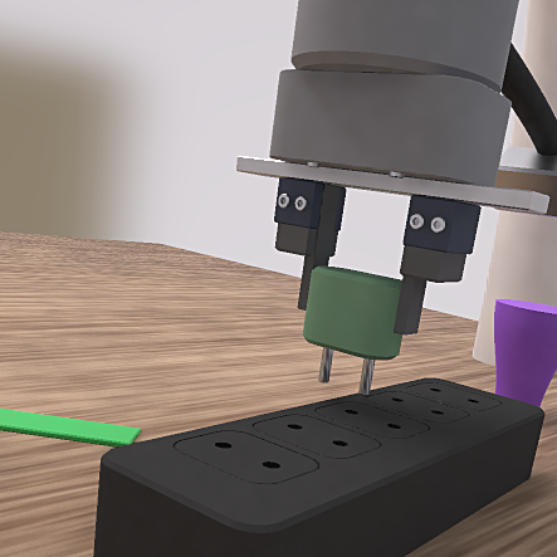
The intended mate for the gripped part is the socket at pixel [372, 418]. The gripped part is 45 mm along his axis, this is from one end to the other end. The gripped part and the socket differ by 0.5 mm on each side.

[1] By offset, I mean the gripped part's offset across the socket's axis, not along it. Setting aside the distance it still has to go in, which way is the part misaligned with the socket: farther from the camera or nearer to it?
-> Farther

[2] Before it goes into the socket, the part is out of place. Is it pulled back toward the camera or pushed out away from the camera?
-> Pushed out

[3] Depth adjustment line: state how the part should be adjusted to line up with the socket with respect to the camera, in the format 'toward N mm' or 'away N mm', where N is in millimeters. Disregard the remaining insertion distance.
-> toward 13 mm

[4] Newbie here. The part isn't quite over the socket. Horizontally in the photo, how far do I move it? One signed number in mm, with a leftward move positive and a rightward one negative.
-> -13 mm
